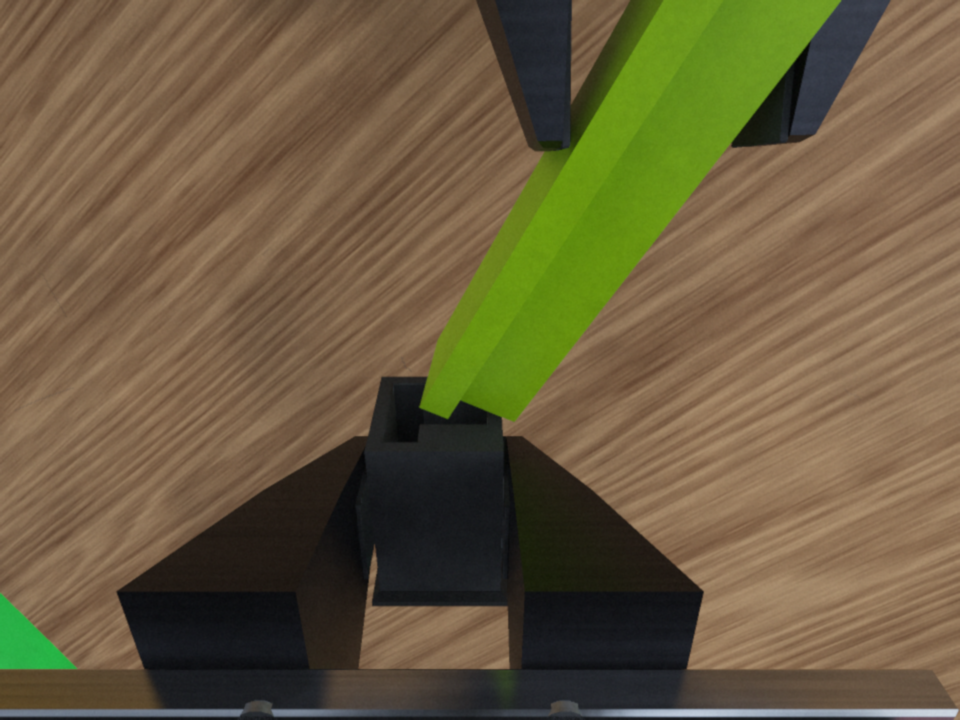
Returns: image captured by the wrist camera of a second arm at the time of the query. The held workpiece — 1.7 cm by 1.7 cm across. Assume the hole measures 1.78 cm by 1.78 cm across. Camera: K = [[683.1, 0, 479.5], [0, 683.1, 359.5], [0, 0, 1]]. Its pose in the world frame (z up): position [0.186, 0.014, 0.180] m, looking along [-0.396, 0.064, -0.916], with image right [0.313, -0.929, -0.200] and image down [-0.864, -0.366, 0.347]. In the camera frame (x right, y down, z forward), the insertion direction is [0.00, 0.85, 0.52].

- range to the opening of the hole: 12.4 cm
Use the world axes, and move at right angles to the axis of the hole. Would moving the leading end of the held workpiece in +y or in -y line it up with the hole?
+y
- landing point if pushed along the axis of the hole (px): [471, 411]
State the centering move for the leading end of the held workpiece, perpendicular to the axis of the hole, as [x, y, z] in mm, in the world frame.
[-1.9, 5.7, 1.1]
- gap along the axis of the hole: 3.9 mm
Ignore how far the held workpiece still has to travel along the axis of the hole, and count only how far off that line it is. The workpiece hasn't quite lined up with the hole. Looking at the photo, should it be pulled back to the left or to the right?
It should be pulled back to the left.
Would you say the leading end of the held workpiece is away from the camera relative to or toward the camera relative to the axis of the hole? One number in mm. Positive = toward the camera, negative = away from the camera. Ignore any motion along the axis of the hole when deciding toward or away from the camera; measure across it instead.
0.4
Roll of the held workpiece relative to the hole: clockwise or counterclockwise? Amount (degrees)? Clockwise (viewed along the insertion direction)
clockwise, 5 degrees
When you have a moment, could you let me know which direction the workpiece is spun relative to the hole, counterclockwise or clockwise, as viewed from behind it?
Clockwise
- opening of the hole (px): [437, 410]
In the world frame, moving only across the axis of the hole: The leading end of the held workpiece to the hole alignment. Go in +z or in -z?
+z
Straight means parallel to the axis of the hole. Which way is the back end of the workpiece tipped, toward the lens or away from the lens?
Toward the lens
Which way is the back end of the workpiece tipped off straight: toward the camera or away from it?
The back end is tipped toward the camera.
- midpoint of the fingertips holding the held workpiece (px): [657, 147]
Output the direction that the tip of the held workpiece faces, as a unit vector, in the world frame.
[-0.93, 0.19, -0.30]
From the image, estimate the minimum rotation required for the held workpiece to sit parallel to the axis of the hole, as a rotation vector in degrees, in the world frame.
[-7, 7, 26]
